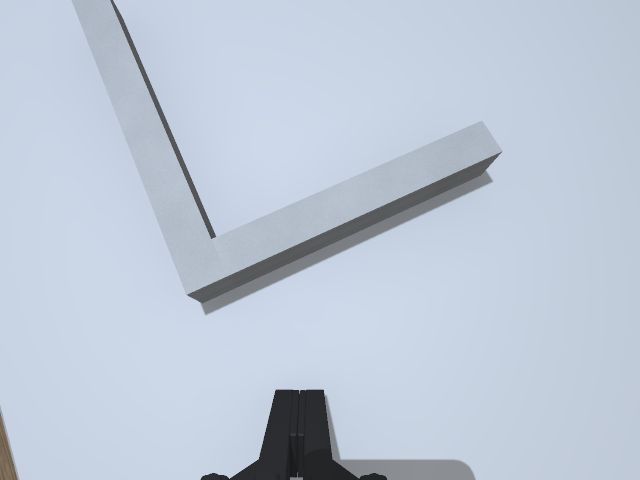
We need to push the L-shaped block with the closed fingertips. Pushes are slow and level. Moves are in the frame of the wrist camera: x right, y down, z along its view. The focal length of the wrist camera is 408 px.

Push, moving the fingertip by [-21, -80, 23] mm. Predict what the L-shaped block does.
It slides along with almost no turn.
